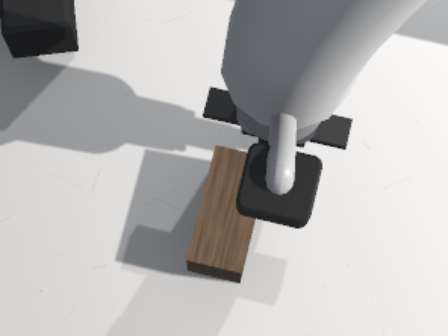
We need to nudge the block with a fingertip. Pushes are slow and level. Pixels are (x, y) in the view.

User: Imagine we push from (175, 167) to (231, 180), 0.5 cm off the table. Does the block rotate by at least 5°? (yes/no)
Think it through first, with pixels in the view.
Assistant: In the view, it goes mostly right.
The center of mass is at (228, 215). Projected to the push's height, it's at (227, 219).
The push's line passes above the center of mass.
Pushing right, above the center of mass, turns it clockwise.
Answer: yes
